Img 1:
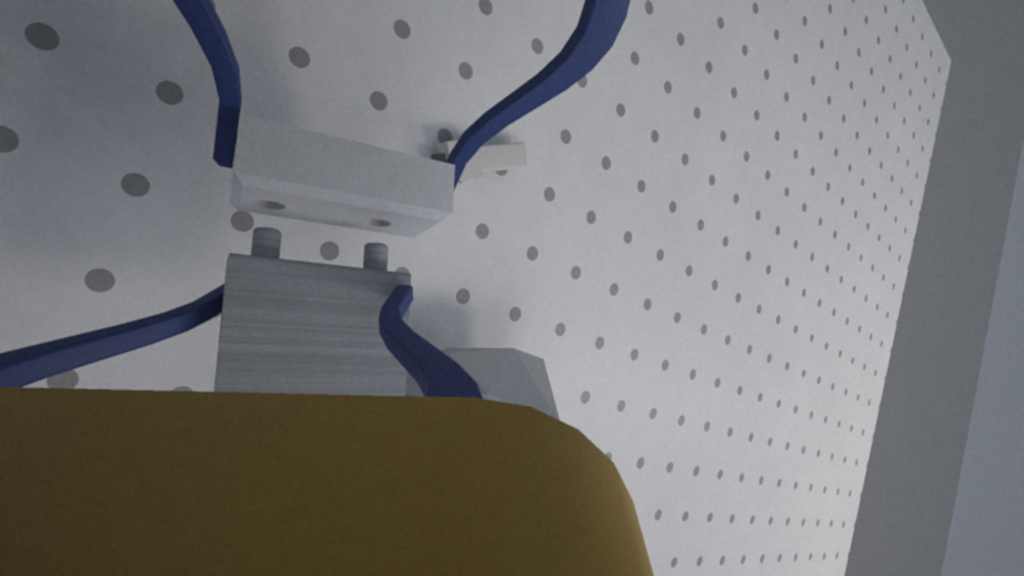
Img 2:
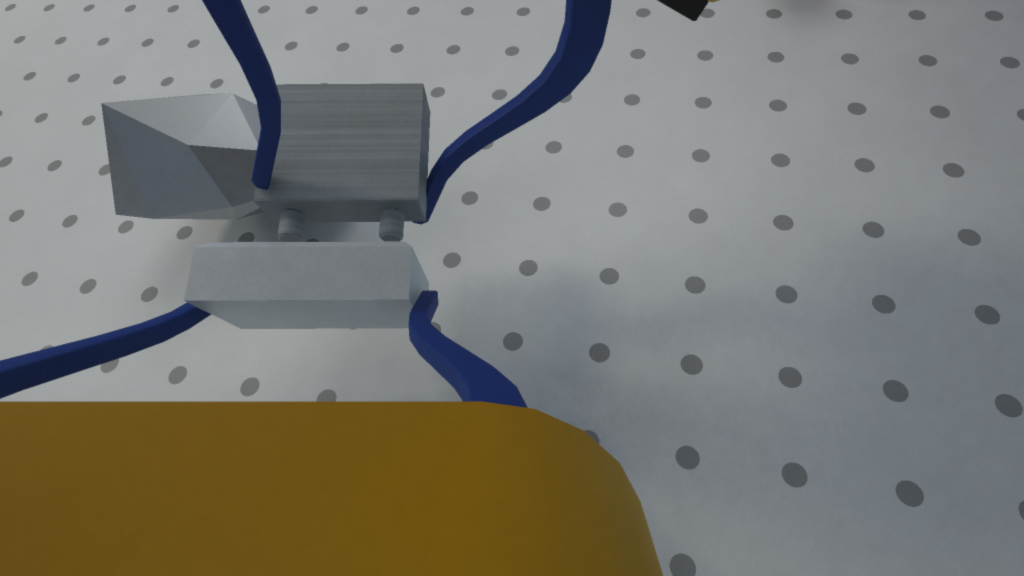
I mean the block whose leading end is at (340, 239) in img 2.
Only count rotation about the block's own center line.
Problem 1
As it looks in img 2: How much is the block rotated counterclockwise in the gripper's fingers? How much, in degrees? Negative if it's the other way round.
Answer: 30.4

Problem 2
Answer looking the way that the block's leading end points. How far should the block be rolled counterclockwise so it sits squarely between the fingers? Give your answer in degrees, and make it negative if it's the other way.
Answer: 30.4

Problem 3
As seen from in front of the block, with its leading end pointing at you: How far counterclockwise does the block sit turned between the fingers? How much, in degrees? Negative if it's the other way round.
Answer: 30.4

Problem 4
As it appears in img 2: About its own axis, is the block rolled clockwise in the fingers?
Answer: No
